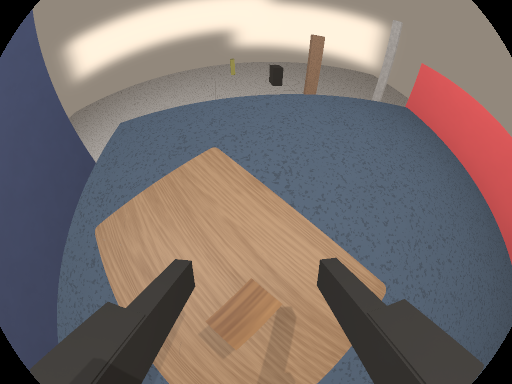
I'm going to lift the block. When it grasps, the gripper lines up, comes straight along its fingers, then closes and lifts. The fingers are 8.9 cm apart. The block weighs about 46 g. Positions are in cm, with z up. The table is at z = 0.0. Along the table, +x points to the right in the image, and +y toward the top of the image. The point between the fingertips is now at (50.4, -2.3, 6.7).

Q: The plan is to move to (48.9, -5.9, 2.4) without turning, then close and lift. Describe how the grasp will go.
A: It's held firmly, and lifts cleanly.

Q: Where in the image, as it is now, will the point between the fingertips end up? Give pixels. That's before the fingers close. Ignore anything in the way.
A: (238, 321)

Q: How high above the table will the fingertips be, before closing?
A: 2.4 cm

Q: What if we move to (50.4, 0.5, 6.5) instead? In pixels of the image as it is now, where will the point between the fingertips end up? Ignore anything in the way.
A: (254, 240)

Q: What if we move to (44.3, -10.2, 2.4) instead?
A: (186, 358)

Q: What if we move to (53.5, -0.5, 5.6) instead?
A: (294, 255)

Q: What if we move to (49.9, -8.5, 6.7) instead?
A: (247, 361)

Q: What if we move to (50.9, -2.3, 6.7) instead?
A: (261, 276)

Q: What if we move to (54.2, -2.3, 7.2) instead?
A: (311, 272)

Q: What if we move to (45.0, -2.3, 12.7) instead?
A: (135, 240)

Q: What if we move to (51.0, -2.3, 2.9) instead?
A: (262, 283)
